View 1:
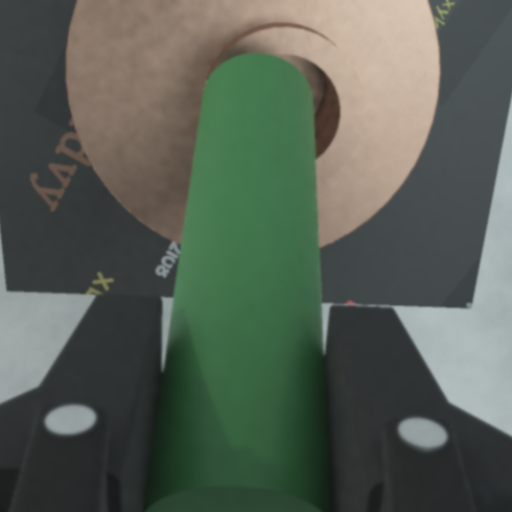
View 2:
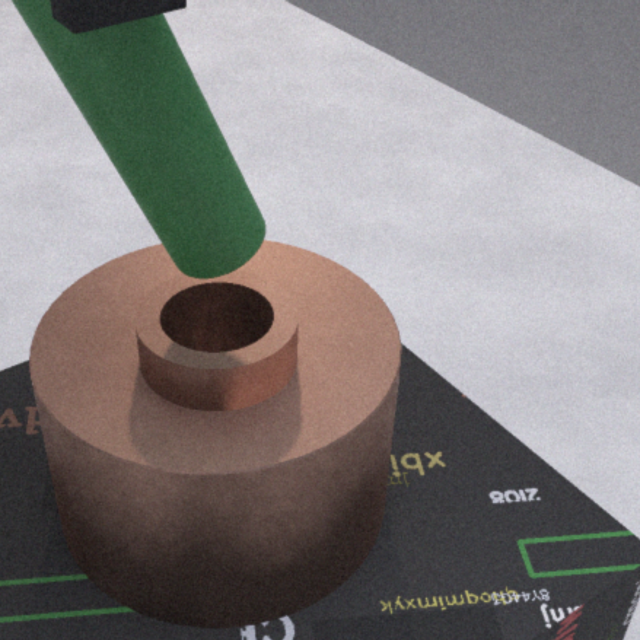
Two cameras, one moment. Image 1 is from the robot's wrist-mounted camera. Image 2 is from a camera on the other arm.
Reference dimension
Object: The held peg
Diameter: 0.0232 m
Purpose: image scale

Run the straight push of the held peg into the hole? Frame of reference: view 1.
Not yet. Tilt the held peg's tail end 2.4° right and 22.3° up in the image, pivoting on its tip. Move the held peg 6.1 mm right and 5.4 mm down in the image. Then guide it straight in.
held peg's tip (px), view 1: [257, 103]
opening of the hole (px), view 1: [282, 114]
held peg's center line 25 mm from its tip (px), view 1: [253, 178]
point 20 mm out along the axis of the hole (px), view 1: [287, 133]
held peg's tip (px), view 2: [219, 240]
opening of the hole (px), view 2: [217, 315]
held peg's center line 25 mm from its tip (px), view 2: [175, 162]
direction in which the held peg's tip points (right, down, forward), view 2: [0.32, 0.59, 0.75]
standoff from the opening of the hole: 15.8 mm
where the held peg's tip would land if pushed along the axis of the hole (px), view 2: [221, 295]
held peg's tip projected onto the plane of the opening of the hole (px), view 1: [256, 90]
